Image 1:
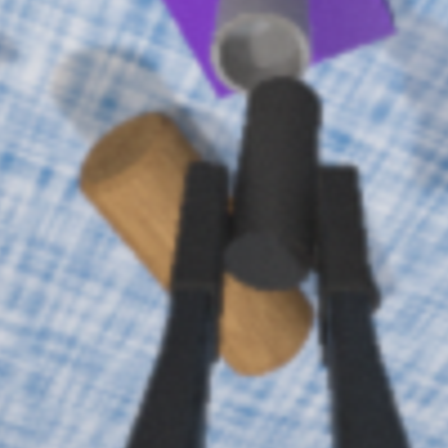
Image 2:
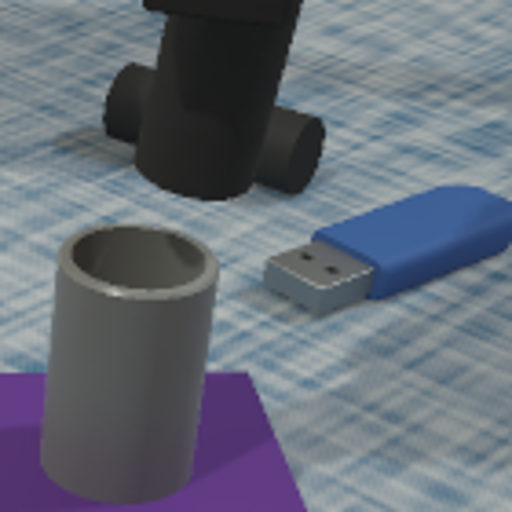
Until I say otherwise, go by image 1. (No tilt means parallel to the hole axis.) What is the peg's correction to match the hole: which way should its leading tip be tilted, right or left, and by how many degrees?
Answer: Left, 3 degrees

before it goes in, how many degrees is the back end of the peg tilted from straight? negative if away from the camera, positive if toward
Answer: -7°

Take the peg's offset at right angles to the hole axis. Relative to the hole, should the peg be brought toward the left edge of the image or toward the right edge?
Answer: It should be brought toward the left edge.

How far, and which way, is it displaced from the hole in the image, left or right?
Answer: 4.8 mm right

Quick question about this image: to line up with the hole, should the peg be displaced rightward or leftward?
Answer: It should be displaced leftward.

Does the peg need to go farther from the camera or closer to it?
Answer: Closer to the camera, by 3.9 mm.

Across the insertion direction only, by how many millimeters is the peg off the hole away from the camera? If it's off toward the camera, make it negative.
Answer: +3.9 mm

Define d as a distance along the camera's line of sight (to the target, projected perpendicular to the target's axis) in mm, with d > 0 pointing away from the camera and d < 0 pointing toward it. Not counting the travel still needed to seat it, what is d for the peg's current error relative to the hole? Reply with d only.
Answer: 3.9
